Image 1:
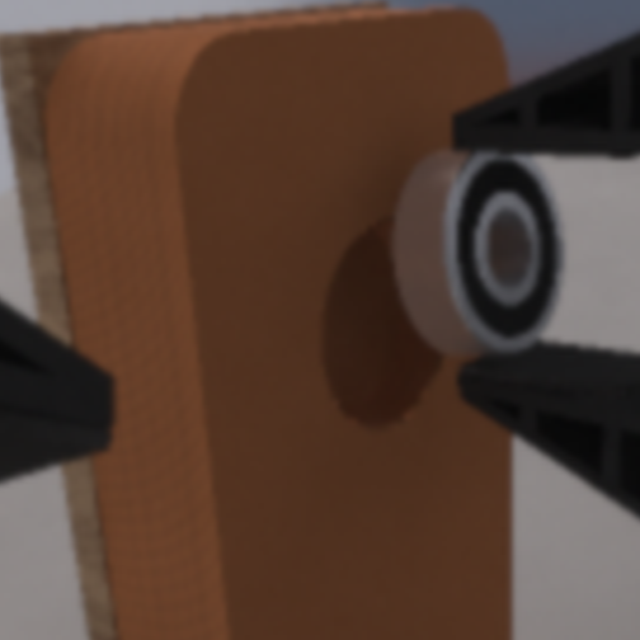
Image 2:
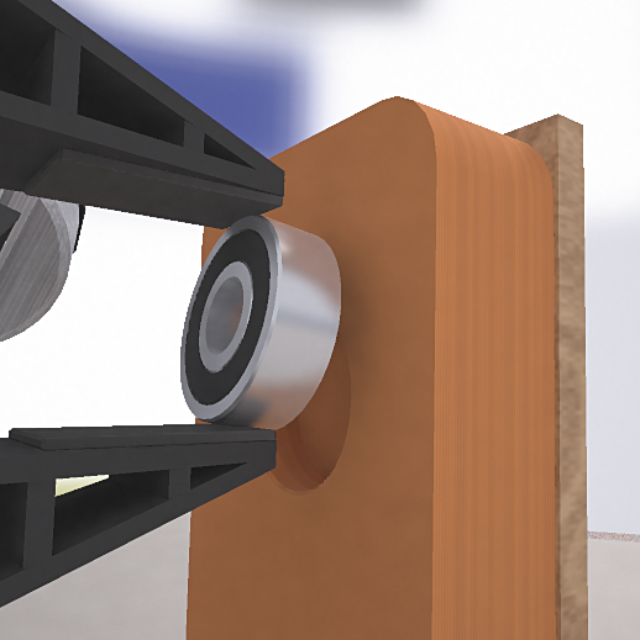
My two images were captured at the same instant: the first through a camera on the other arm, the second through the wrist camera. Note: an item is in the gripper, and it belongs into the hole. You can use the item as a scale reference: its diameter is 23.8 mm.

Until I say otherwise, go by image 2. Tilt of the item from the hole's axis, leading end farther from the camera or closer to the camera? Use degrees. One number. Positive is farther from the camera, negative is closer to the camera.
-1
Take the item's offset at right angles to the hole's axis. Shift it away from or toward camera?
Away
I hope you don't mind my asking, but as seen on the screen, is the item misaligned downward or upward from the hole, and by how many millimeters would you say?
Upward, 8.0 mm
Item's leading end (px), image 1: [457, 254]
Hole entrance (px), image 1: [389, 326]
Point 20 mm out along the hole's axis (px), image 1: [530, 345]
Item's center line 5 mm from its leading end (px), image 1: [491, 250]
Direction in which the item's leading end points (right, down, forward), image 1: [-0.76, -0.09, 0.65]
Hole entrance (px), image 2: [294, 396]
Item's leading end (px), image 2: [282, 330]
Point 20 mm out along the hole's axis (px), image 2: [137, 395]
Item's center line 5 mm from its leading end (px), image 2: [244, 320]
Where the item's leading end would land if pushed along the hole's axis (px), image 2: [323, 333]
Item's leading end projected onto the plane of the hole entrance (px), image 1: [418, 250]
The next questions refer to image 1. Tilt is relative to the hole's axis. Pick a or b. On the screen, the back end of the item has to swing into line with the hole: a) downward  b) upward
a
